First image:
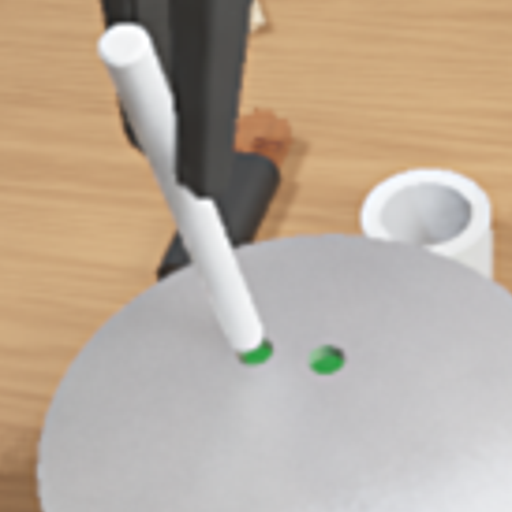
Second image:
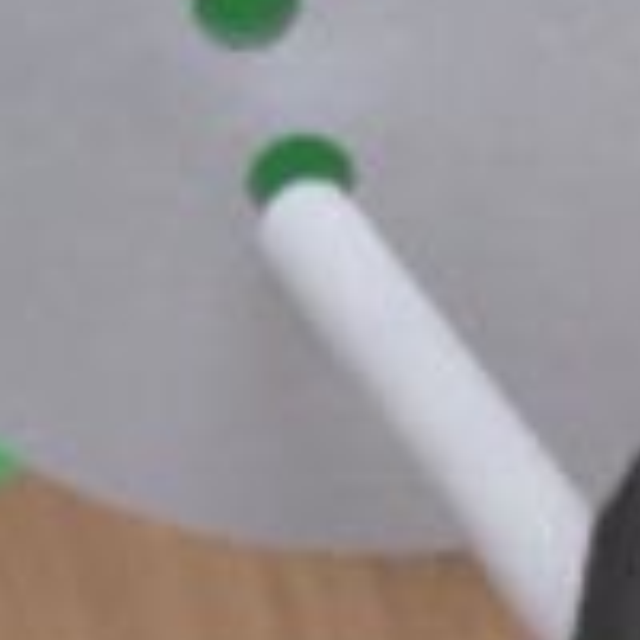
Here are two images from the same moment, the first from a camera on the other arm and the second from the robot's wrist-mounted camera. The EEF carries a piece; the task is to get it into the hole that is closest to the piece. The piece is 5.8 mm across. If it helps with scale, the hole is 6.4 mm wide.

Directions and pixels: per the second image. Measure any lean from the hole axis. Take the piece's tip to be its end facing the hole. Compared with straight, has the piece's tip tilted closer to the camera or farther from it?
Farther from the camera.

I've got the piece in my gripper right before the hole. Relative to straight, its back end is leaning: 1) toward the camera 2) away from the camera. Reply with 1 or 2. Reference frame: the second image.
1

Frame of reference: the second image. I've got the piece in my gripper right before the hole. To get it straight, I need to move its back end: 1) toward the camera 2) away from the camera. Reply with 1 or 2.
2

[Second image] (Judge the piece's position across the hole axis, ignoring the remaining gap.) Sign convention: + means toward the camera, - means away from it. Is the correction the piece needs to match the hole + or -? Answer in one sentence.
The correction is +.

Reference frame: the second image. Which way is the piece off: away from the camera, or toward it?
away

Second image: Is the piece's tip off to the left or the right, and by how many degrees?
The left, 12.0°

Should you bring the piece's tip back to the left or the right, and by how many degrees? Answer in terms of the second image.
The right, 12.0°
